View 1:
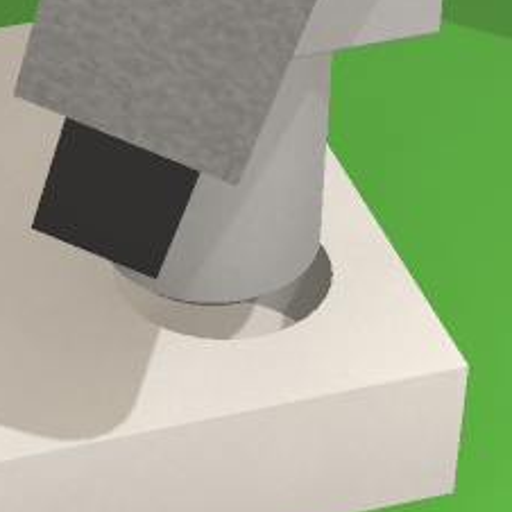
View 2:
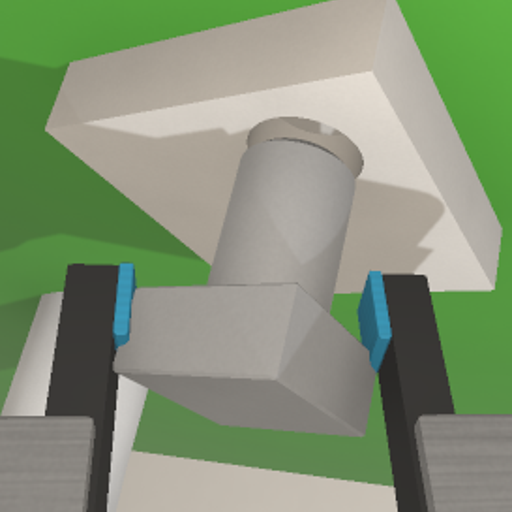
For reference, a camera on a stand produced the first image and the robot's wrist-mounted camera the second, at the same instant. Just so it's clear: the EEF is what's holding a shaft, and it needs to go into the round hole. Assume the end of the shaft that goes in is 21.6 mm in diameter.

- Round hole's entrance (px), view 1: (222, 270)
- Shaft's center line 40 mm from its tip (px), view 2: (251, 372)
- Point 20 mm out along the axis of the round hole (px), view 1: (228, 101)
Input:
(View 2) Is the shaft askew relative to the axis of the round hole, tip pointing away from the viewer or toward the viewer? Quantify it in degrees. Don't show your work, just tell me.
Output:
0°
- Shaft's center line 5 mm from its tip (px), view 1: (211, 209)
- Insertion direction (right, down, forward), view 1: [0.02, 0.74, 0.67]
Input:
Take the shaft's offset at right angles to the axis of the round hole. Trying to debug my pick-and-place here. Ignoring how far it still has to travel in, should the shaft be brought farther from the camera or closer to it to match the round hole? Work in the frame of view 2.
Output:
Closer
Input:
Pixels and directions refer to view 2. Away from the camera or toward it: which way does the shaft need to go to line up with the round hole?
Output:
toward
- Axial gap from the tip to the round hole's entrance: 1.8 mm
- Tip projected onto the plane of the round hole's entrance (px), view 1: (209, 265)
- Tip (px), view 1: (210, 250)
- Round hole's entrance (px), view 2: (305, 155)
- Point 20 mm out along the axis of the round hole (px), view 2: (282, 252)
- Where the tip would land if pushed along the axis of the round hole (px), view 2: (302, 158)
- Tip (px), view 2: (300, 167)
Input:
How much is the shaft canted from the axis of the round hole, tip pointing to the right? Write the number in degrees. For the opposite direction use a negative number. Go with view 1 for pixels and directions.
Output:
0
